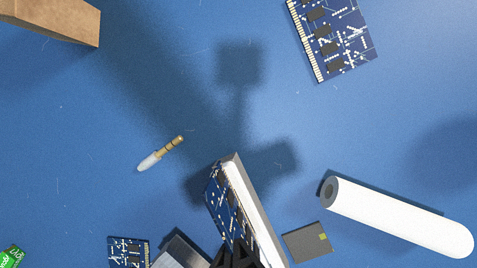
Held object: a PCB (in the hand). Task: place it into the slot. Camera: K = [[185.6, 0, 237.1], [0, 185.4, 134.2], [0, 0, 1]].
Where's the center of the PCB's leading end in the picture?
[239, 203]
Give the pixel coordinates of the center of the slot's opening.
[252, 231]
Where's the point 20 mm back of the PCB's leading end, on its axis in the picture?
[237, 222]
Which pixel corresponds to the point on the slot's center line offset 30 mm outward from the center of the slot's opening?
[251, 264]
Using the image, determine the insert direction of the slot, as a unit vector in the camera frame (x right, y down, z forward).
[0.11, -0.15, 0.98]
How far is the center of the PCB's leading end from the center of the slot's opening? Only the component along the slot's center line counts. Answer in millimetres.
4.3 mm
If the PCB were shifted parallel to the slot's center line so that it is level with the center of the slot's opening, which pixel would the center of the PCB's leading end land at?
[240, 200]
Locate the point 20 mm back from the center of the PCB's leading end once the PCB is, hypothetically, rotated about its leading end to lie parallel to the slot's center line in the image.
[236, 220]
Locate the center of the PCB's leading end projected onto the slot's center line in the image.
[252, 235]
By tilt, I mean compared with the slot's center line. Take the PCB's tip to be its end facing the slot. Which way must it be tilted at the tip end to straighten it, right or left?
right
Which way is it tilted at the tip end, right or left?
left
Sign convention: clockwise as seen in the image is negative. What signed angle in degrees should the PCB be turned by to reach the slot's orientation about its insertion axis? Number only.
2
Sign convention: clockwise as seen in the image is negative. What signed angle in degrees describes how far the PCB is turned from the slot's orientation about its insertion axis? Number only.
-2
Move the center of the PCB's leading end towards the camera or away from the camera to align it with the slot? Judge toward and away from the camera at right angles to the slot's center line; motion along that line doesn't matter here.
away
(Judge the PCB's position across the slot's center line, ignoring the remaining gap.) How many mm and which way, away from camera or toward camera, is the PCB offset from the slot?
22.8 mm toward the camera.
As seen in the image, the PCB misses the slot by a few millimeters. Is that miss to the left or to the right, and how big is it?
To the left, 11.6 mm
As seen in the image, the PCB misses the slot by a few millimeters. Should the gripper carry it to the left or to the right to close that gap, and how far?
To the right, 11.6 mm
